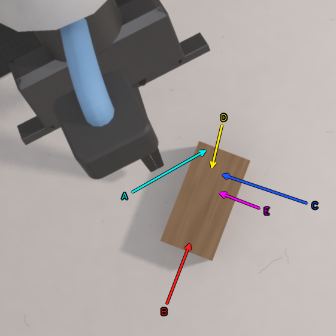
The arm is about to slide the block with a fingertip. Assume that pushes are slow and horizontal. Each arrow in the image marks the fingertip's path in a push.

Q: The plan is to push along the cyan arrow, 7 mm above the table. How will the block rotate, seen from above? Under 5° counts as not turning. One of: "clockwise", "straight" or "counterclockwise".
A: clockwise

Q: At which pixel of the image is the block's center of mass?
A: (205, 201)

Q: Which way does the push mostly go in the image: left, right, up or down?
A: right

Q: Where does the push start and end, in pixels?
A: From (132, 192) to (204, 150)
